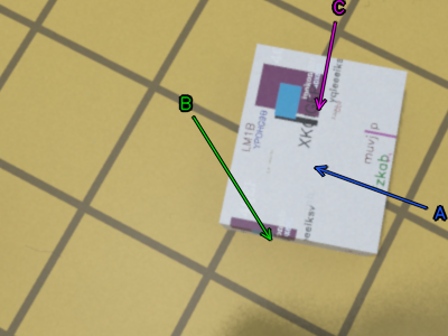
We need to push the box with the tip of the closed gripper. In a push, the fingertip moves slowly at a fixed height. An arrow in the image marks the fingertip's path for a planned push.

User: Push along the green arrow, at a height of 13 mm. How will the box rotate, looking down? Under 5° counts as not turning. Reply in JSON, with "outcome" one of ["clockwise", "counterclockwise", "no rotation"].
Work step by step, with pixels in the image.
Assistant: The push goes from [193, 117] to [270, 239].
In the image, it goes mostly down.
The center of mass is at [312, 153].
The push's line passes left of the center of mass.
Pushing down, left of the center of mass, turns it counterclockwise.
Answer: {"outcome": "counterclockwise"}
